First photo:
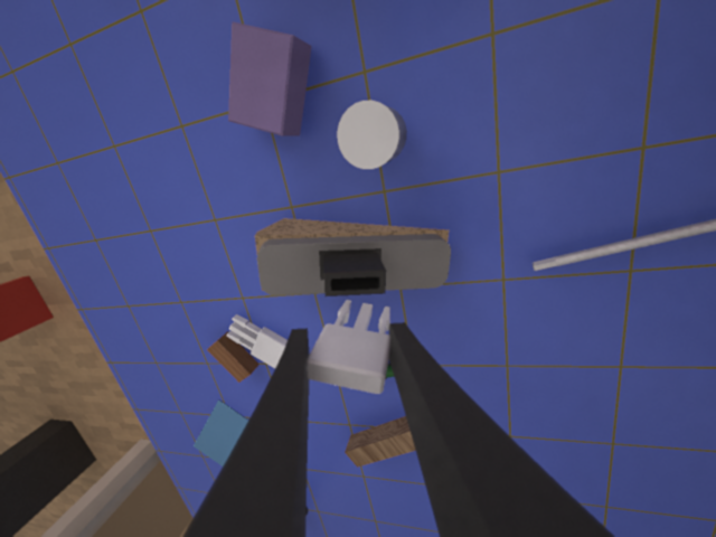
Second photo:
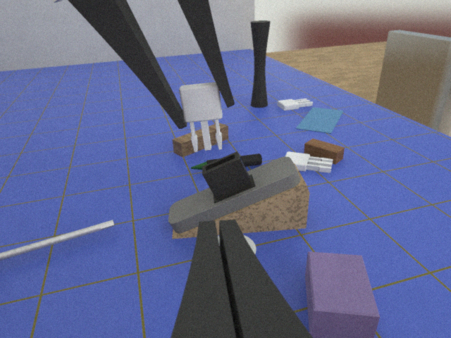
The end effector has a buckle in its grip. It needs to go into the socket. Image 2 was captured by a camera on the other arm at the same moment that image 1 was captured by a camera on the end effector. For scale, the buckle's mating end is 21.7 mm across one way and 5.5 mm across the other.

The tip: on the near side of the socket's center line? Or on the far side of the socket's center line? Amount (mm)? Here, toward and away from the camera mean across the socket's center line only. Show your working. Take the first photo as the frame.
The first photo: tip at [367, 308], socket at [355, 283]
The second photo: tip at [208, 148], socket at [220, 162]
Let g be the gap along the axis, d the offset away from the first photo's camera, and s the offset to the right in the first photo
s ≈ 2.3 mm
In the first photo it looks 11.9 mm out along the axis: 0.44 g + 0.9 d - 0.02 s = 11.9
In the second photo it looks 12.4 mm out along the axis: 0.9 g + 0.44 d - 0.04 s = 12.4
Solving: g = 9.7 mm, d = 8.5 mm
Final answer: 8.5 mm to the far side

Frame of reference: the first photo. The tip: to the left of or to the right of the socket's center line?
Right

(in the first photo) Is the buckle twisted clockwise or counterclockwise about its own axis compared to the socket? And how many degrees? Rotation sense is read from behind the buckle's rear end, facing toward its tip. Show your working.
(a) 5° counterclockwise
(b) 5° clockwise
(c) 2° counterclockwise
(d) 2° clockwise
Across its tip, its midline runs from [345, 305] to [389, 312]
Matched to the socket, that would run from [345, 306] to [389, 310]
So it's rolled about 5° clockwise
Final answer: b

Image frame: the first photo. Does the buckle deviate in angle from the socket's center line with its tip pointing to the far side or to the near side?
Far side

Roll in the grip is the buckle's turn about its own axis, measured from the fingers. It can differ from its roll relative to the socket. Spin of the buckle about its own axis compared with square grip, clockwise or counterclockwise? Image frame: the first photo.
Clockwise

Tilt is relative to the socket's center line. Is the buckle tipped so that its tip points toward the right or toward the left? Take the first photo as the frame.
Its tip points toward the right.

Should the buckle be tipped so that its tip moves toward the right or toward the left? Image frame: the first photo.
Its tip should move toward the left.
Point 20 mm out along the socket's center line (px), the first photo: [360, 305]
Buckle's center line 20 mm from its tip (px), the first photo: [358, 333]
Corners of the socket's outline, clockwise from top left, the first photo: [330, 278], [380, 276], [379, 288], [331, 291]
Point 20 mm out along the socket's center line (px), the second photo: [207, 138]
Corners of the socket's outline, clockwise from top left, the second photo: [205, 166], [234, 154], [235, 158], [205, 170]
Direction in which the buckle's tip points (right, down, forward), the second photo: [0.11, 0.86, 0.50]
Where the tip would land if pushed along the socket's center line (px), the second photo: [213, 159]
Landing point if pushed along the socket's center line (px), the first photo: [364, 298]
